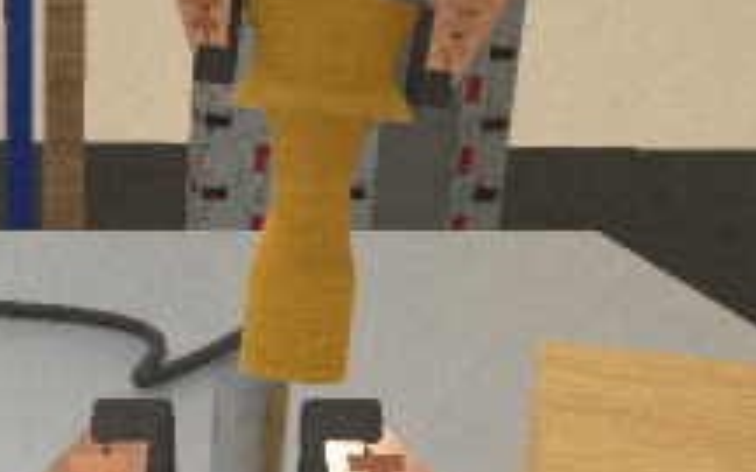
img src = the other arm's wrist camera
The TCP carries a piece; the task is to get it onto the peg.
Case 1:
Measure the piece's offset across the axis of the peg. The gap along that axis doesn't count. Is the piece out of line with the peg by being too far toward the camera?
Yes

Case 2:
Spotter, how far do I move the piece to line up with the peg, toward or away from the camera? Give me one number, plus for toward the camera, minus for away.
-5.4 mm

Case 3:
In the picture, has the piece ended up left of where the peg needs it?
No

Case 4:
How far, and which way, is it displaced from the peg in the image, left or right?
7.3 mm right

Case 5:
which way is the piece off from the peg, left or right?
right

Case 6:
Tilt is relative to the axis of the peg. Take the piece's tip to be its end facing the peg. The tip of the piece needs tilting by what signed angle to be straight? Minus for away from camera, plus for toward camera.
-12°

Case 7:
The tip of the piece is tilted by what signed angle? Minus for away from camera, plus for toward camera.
+12°

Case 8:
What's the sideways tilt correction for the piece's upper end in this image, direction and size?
Left, 2°

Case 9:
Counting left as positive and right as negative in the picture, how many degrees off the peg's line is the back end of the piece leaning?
-2°

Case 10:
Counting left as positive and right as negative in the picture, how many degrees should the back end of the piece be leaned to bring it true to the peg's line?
2°
